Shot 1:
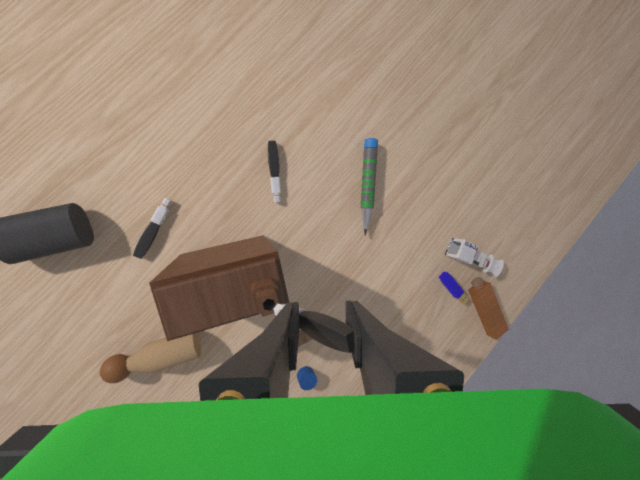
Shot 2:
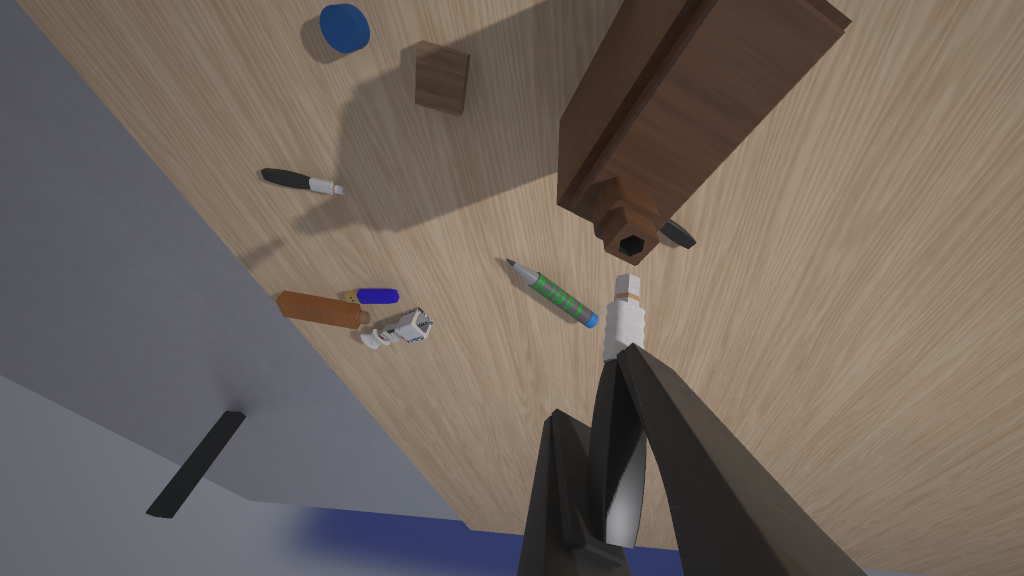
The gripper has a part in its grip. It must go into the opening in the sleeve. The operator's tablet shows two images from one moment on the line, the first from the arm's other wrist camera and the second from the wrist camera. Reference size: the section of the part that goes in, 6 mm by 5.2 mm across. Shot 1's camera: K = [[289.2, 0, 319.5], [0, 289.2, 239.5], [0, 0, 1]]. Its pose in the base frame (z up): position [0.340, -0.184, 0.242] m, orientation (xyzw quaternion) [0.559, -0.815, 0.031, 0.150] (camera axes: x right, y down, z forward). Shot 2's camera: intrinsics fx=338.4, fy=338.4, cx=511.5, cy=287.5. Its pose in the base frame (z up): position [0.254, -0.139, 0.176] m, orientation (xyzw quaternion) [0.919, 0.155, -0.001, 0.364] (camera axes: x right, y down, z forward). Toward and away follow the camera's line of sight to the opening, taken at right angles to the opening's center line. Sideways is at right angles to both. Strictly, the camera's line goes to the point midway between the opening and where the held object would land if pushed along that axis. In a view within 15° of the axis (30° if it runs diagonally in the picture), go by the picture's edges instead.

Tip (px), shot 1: [279, 309]
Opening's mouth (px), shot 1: [269, 304]
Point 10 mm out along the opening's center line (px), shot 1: [271, 311]
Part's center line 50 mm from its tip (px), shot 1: [348, 339]
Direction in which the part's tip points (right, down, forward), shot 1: [-0.57, 0.00, 0.82]
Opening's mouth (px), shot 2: [631, 245]
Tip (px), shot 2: [627, 279]
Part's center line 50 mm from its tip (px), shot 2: [612, 528]
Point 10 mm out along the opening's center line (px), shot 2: [637, 270]
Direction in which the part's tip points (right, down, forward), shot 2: [0.21, -0.85, 0.47]
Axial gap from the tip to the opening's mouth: 9.7 mm
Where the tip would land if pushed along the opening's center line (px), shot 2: [622, 255]
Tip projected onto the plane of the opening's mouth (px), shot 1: [276, 302]
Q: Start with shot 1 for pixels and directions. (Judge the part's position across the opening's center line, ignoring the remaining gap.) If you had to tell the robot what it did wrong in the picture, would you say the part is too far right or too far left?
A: I'd say it's too far right.
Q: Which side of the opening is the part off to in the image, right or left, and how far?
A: Right, 3.5 mm
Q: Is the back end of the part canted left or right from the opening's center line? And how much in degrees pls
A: Right, 19.3°
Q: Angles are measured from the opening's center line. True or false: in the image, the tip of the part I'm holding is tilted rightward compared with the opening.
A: False
